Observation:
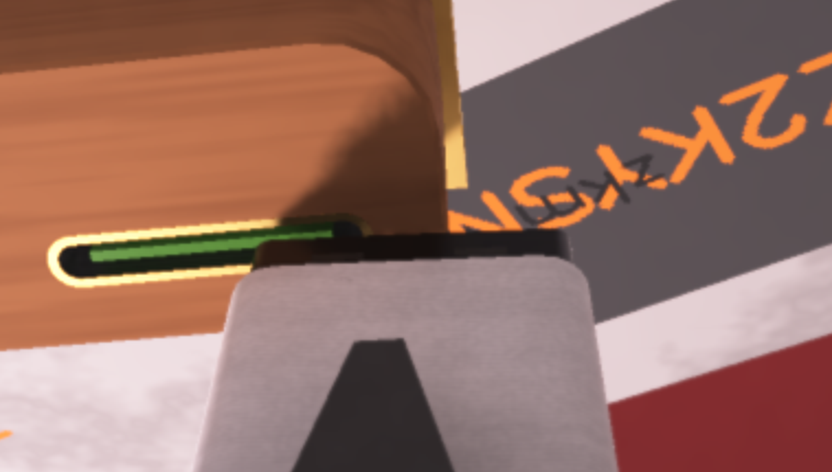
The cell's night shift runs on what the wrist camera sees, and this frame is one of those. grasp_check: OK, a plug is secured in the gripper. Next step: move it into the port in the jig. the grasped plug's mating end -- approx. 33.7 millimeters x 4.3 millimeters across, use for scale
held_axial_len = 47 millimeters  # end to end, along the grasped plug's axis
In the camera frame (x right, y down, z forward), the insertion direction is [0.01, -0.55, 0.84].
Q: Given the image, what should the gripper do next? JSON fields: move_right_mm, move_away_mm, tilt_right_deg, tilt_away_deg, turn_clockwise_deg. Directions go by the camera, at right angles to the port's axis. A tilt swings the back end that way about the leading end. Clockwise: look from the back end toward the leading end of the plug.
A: {"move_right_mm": -21.6, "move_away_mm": 5.1, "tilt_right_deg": 1, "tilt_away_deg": 0, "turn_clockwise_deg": -2}
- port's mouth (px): (209, 250)
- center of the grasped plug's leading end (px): (411, 249)
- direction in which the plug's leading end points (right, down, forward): [0.04, -0.55, 0.84]
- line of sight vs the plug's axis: 33.8°
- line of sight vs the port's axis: 35.0°
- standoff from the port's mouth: 2.9 mm
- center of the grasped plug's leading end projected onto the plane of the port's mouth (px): (411, 234)
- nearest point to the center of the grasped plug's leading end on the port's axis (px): (206, 265)
